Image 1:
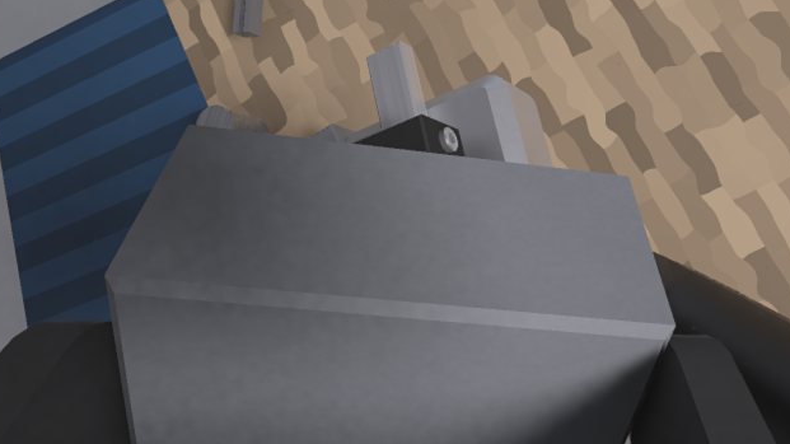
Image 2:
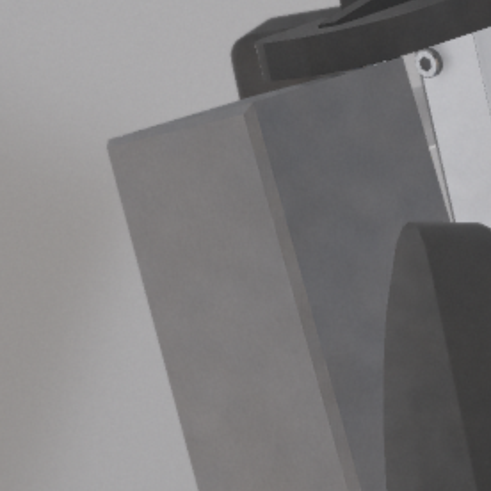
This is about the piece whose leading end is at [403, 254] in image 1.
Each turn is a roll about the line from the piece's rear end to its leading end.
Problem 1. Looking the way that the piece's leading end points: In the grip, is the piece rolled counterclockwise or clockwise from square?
Clockwise
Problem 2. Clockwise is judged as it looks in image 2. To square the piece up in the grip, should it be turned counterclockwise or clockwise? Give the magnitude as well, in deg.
6° clockwise
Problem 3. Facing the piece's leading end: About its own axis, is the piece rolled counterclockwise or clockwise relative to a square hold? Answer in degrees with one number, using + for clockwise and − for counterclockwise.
-6
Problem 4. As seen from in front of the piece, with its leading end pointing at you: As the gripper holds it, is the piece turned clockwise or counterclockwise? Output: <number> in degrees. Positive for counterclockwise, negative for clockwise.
+6
